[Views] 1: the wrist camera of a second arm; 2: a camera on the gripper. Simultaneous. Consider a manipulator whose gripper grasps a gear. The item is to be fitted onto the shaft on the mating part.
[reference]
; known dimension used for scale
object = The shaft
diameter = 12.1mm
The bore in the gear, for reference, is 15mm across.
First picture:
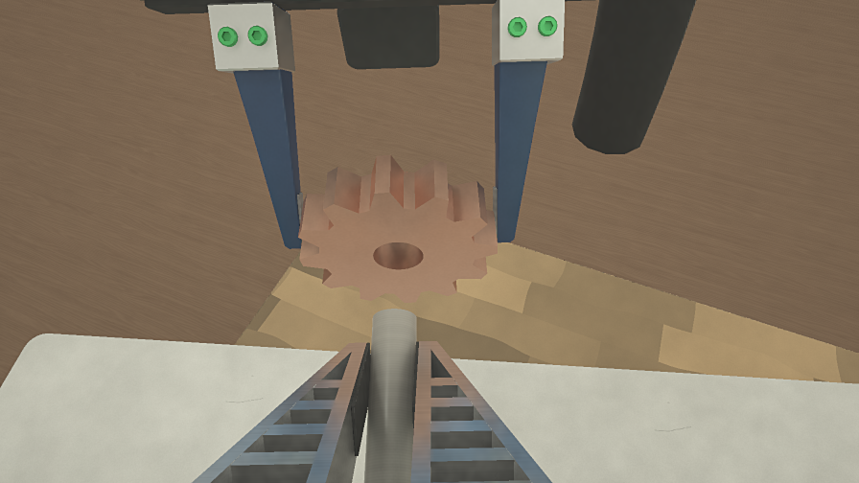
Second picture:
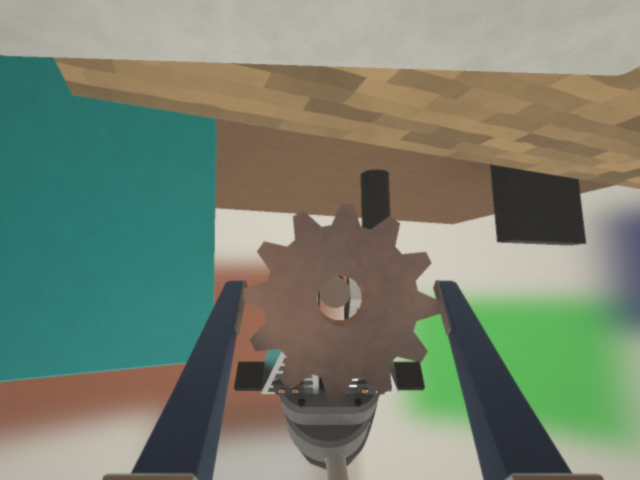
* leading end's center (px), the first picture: (398, 256)
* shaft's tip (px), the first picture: (394, 318)
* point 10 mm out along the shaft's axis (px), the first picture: (395, 287)
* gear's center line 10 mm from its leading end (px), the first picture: (398, 229)
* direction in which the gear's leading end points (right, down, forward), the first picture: [0.02, 0.82, -0.57]
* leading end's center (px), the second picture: (339, 297)
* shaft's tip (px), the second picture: (335, 292)
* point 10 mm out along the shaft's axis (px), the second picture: (336, 294)
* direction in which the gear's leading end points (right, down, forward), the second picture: [0.00, 0.08, 1.00]
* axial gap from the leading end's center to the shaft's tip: 20.2 mm
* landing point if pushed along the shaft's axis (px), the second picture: (336, 293)
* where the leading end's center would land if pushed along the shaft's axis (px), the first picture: (396, 318)
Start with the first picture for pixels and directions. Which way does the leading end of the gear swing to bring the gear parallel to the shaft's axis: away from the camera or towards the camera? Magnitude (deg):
0.3° away
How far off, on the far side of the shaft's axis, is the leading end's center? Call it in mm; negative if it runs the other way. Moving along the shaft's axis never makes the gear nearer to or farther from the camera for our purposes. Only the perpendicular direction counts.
-0.4
